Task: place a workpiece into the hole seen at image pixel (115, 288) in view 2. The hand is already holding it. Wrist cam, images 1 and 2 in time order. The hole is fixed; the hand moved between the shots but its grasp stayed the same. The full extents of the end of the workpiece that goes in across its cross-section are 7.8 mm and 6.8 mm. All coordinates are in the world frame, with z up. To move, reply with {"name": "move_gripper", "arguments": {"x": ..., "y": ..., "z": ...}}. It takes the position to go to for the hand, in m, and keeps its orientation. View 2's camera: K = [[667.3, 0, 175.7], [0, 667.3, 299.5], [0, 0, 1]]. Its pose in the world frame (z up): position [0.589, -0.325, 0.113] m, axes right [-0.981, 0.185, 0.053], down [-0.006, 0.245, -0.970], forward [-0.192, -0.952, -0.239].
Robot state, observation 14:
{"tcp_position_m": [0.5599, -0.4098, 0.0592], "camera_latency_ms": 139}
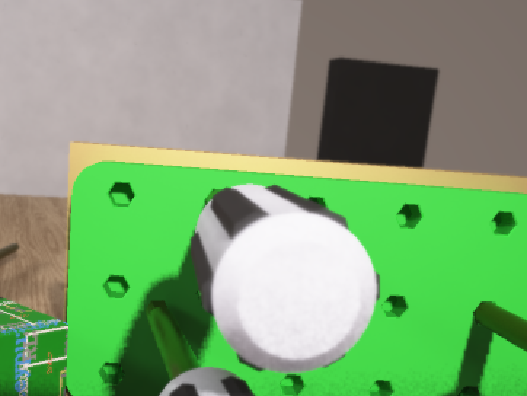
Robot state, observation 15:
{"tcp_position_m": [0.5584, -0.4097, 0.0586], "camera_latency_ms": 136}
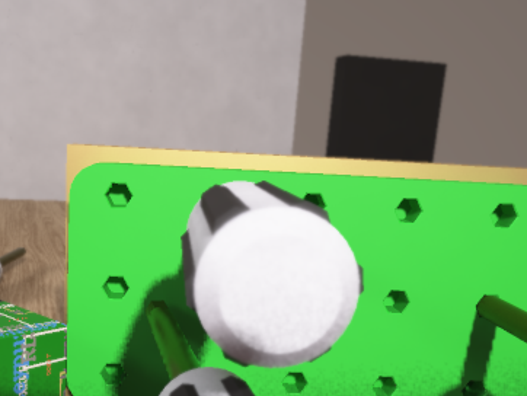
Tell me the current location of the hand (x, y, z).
[0.5584, -0.4097, 0.0586]
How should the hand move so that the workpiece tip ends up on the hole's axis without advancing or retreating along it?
{"name": "move_gripper", "arguments": {"x": 0.5715, "y": -0.4121, "z": 0.0649}}
